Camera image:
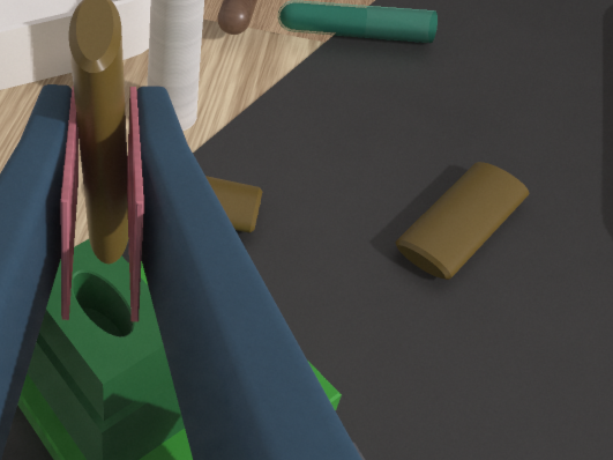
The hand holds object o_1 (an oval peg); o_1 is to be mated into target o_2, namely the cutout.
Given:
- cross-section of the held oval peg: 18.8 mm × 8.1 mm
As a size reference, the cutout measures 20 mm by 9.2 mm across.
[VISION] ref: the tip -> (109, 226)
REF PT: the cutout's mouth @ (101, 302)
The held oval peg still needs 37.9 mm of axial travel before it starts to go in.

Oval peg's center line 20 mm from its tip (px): (104, 156)
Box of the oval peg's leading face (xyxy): [94, 194, 123, 261]
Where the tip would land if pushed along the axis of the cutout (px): (110, 334)

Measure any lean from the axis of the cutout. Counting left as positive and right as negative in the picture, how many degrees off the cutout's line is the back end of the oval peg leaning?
2°

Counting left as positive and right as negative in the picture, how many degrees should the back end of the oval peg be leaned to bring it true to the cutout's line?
-2°

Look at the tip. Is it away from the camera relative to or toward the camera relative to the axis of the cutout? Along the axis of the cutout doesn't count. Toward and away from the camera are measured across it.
Toward

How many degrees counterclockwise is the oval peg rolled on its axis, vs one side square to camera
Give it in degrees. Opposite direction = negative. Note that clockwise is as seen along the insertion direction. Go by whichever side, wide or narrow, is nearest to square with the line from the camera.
-4

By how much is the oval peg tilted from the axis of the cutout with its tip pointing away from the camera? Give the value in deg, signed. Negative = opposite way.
1

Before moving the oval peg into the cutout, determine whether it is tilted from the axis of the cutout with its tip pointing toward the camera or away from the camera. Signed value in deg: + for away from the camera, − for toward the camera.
1

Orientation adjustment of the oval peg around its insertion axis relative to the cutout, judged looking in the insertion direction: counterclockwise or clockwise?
counterclockwise

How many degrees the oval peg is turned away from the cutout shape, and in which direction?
36° clockwise
